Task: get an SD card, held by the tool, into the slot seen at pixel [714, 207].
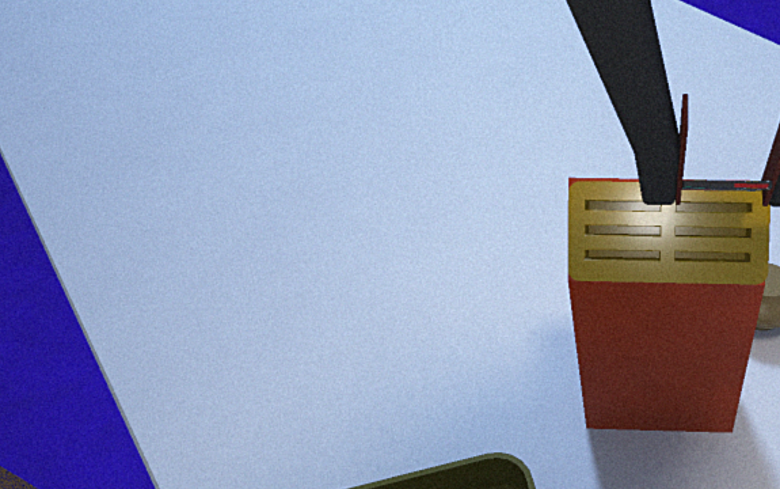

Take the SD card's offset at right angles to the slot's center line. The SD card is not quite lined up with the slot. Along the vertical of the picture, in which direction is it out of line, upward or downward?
Upward
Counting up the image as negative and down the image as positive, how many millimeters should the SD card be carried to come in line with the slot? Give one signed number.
+6.3 mm
